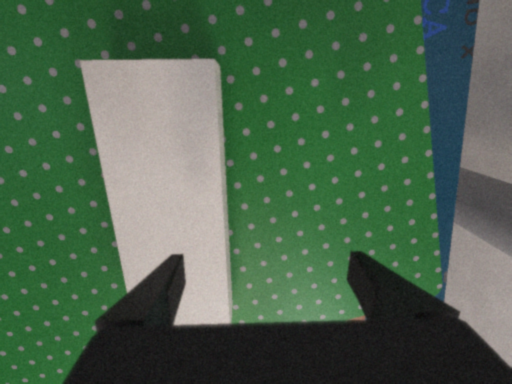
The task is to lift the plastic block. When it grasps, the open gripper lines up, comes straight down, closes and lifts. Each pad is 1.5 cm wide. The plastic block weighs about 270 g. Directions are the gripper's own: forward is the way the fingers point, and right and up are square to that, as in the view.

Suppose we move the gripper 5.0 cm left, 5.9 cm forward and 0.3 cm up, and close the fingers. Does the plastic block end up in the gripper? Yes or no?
Yes

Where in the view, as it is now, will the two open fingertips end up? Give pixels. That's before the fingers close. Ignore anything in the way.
[121, 209] and [236, 208]

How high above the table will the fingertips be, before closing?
0.9 cm

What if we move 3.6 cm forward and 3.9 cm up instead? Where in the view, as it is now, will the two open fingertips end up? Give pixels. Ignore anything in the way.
[193, 158] and [332, 158]

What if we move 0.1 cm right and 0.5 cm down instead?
[188, 279] and [349, 275]

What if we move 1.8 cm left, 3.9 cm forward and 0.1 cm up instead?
[165, 225] and [291, 223]
